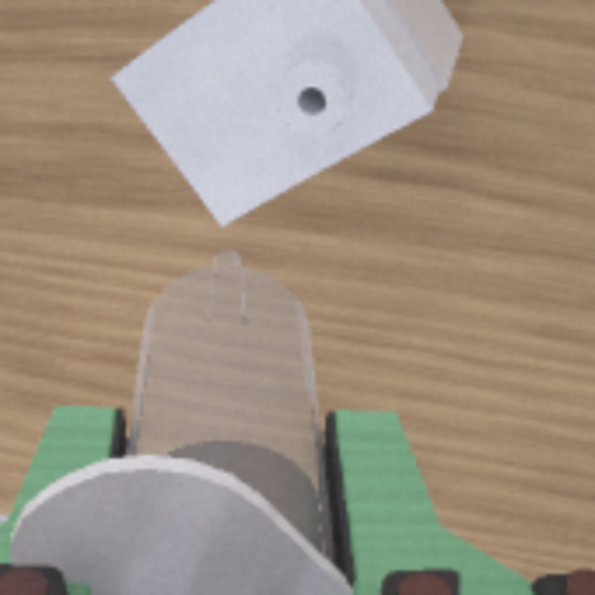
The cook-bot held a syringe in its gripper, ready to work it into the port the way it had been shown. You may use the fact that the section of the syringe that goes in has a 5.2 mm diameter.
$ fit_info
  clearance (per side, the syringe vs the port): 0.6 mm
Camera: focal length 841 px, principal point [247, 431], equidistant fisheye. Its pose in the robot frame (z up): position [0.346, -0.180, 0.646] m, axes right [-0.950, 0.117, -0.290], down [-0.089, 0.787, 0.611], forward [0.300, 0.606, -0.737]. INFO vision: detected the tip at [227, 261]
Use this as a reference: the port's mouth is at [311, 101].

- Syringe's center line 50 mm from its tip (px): [224, 504]
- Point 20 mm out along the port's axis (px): [288, 129]
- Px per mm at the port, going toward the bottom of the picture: 4.3
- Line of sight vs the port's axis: 20.9°
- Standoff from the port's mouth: 66.5 mm
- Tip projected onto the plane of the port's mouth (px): [322, 126]
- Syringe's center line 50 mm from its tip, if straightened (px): [83, 478]
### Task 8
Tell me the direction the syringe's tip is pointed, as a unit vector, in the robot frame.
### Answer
[0.29, -0.07, -0.95]
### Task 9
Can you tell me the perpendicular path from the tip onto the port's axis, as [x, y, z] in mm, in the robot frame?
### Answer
[1.8, -5.9, 0.0]
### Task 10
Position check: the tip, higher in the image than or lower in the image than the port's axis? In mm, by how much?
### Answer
Lower, 5.7 mm
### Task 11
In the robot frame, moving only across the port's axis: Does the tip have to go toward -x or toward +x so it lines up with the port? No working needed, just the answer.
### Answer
+x
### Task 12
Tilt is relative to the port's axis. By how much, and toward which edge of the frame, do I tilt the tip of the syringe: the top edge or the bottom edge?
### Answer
2.0° toward the bottom edge
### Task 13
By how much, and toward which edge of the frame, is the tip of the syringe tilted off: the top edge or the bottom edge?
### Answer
2.0° toward the top edge
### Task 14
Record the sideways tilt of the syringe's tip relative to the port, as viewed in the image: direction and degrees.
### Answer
Left, 17.4°
